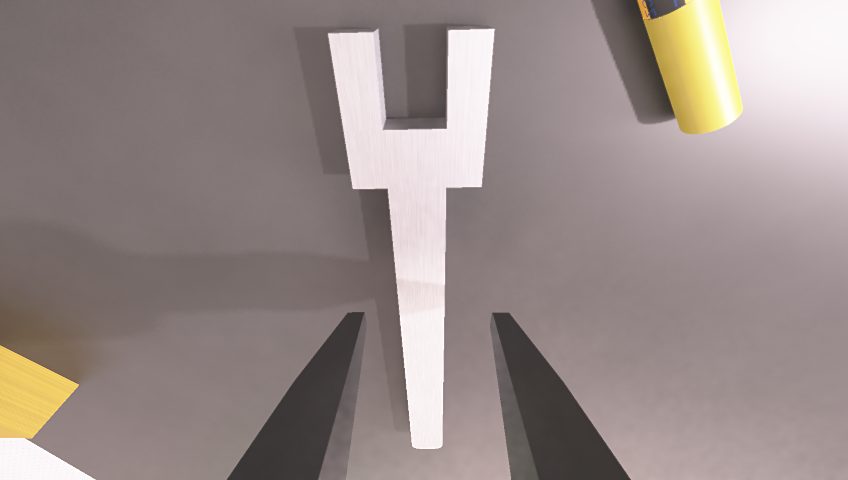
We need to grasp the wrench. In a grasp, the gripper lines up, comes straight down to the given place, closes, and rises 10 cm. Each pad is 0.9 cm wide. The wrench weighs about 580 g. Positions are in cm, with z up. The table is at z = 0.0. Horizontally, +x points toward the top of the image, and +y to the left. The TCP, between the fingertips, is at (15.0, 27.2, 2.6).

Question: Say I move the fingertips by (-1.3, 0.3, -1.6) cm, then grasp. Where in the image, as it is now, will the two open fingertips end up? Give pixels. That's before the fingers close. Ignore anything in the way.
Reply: (366, 310) and (476, 311)

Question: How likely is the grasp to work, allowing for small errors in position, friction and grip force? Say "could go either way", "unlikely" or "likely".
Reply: could go either way

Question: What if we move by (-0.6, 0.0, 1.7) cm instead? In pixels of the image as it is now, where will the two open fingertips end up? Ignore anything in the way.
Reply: (361, 361) and (495, 362)

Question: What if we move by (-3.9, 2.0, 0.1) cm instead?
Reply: (331, 375) and (440, 375)
